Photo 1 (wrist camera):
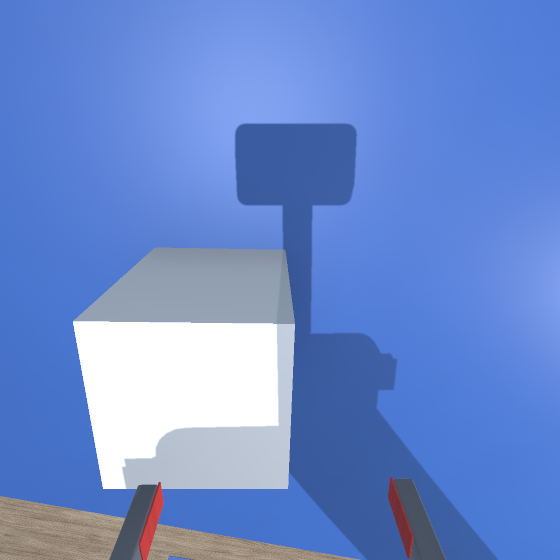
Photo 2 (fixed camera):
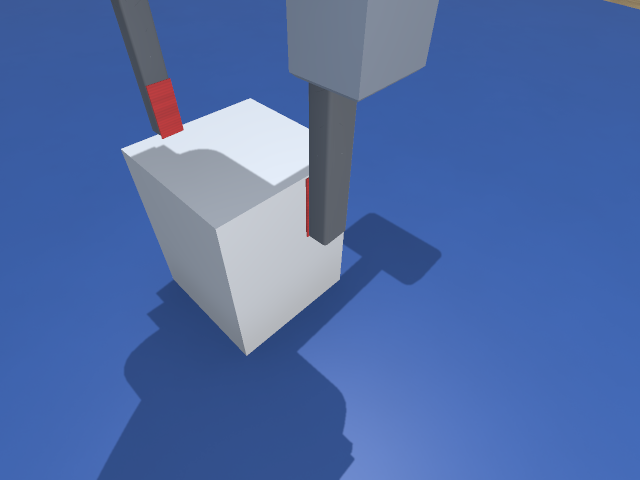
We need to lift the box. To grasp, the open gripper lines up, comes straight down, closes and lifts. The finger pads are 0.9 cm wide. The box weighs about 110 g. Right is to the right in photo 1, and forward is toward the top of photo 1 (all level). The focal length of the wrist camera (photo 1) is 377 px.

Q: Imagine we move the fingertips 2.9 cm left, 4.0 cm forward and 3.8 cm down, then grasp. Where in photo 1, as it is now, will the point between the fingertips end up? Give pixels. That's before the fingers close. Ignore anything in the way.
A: [201, 329]

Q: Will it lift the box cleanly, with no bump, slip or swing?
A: Yes.

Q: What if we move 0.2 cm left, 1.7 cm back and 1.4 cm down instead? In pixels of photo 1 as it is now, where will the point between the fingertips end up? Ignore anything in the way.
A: [271, 490]

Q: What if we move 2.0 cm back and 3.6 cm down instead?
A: [275, 453]

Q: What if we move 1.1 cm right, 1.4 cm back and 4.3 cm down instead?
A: [300, 430]

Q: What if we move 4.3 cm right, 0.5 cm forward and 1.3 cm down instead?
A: [393, 445]

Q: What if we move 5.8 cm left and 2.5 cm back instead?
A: [113, 545]

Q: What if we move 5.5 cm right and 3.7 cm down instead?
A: [402, 413]

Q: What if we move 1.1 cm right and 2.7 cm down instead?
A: [303, 431]
